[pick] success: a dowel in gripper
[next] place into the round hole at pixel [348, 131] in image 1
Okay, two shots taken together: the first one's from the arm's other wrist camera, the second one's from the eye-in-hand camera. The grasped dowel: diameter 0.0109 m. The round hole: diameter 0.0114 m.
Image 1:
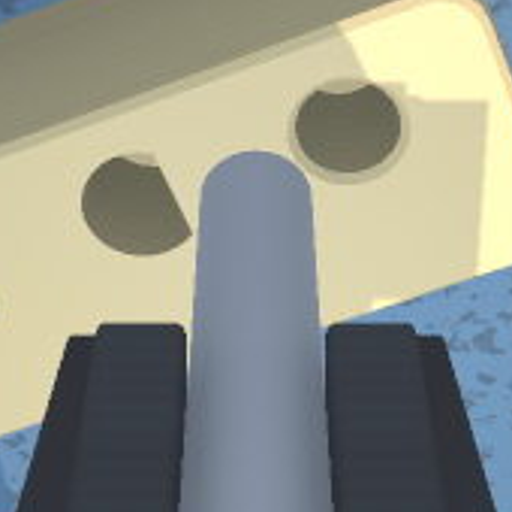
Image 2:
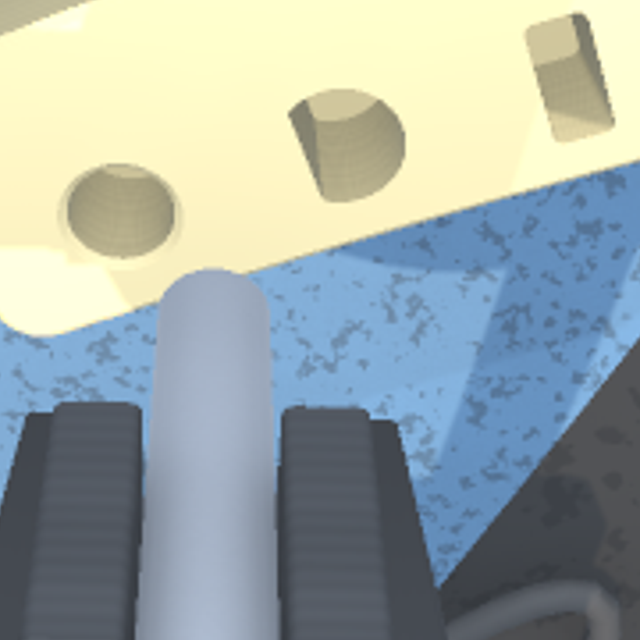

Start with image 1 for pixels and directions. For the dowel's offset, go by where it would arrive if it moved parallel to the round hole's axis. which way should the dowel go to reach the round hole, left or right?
right
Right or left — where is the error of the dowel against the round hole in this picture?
Left
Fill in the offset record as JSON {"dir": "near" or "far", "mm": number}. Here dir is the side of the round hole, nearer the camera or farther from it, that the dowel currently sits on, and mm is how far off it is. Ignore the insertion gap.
{"dir": "near", "mm": 2.2}
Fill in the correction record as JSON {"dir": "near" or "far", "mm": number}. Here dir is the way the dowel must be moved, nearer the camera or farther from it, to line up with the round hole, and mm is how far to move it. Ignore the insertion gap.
{"dir": "far", "mm": 2.2}
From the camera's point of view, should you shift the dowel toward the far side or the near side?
The far side
